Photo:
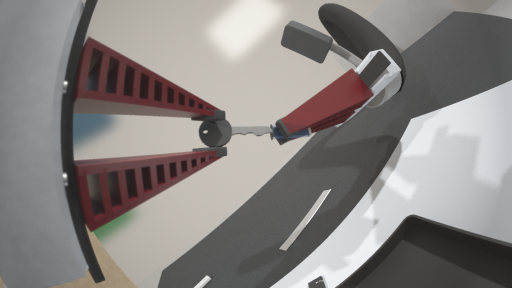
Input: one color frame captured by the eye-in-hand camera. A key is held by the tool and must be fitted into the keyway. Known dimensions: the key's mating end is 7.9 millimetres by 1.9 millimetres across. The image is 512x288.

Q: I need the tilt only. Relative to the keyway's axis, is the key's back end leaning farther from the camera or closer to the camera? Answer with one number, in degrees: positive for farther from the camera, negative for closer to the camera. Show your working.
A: If it were straight, the key would be seen about 77° from end-on
It's seen about 75° from end-on
Its back end leans 77 - 75 = 2° closer to the camera, so its leading end points farther from the camera
=> -2
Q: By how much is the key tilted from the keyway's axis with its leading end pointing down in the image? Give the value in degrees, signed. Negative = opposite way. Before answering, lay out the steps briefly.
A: Leading end at (272, 131)
50 mm back along its center line: (209, 131)
If it were straight, that would be at (209, 134)
The difference has a component of 2.4 px up in the image
At about 1.28 px/mm, that's 2.4 / 1.28 = 1.9 mm
Its back end leans asin(1.9 / 50) = 2° that way, so its leading end points down in the image
=> 2
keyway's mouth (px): (271, 132)
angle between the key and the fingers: 52 degrees
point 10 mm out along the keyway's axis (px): (259, 132)
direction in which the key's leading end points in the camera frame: [0.99, -0.01, 0.14]
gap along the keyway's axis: 1.2 mm
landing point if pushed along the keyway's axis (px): (273, 131)
